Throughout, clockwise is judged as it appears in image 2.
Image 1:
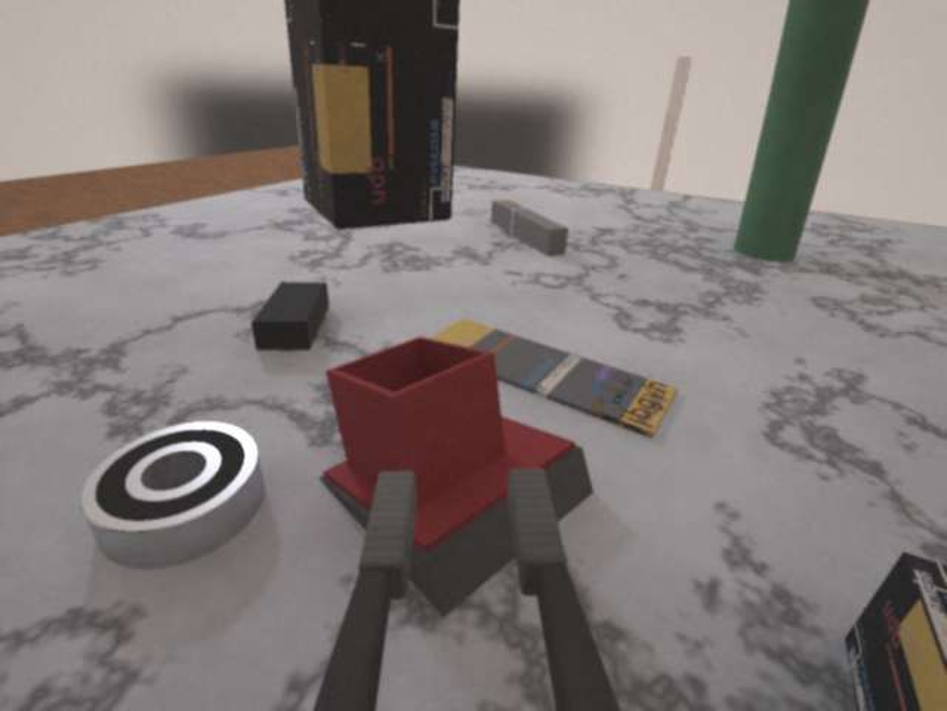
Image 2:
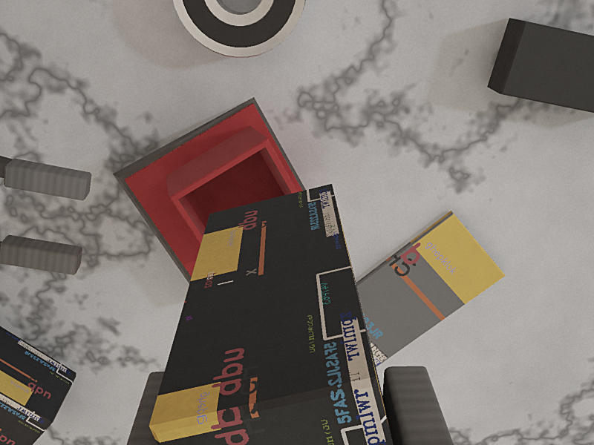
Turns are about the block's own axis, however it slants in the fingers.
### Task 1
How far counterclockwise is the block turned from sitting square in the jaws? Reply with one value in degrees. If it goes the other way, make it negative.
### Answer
+14
